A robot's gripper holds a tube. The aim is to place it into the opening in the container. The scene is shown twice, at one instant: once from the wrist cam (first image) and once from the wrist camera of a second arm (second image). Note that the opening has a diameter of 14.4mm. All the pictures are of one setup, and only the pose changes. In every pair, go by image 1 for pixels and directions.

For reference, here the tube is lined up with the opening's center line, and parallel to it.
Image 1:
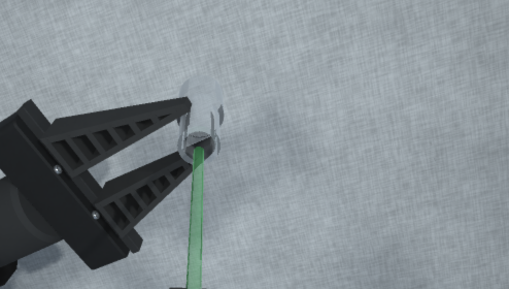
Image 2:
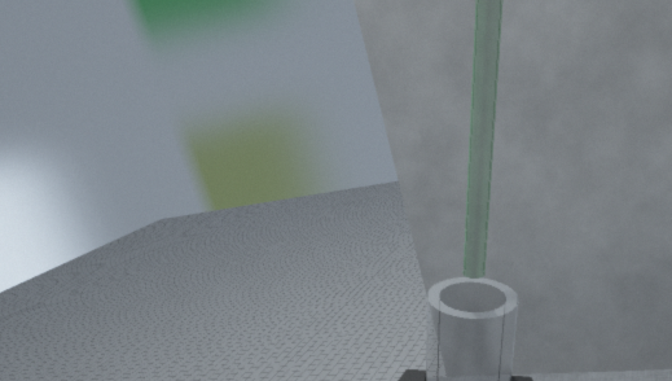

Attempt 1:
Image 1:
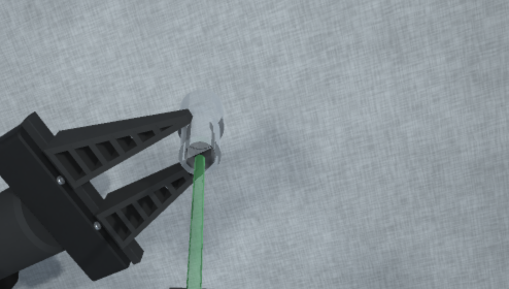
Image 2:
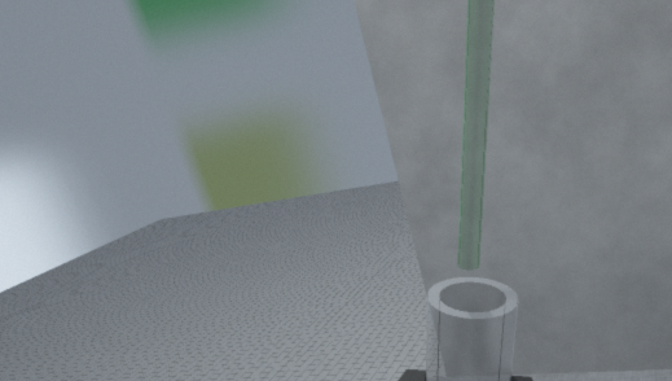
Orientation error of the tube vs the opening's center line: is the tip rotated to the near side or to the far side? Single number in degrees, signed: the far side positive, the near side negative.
0
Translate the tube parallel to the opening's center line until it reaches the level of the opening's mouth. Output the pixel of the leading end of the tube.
(199,153)
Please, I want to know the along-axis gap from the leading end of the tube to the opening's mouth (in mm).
7 mm

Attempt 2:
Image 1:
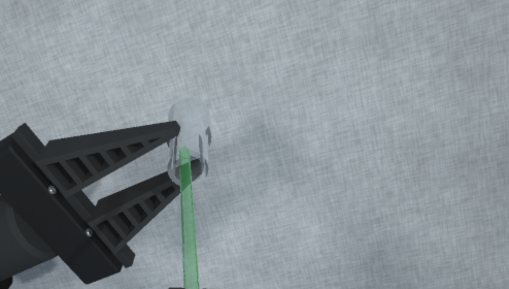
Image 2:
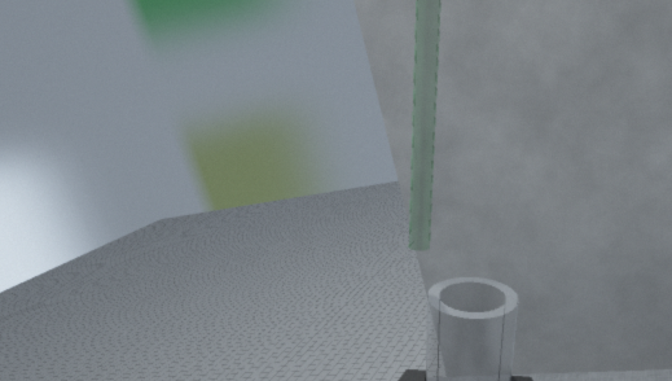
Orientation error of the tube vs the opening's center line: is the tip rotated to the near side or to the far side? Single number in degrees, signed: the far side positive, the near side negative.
0
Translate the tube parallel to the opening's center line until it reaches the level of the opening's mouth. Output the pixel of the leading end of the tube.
(184,143)
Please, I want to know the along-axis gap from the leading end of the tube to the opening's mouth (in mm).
8 mm
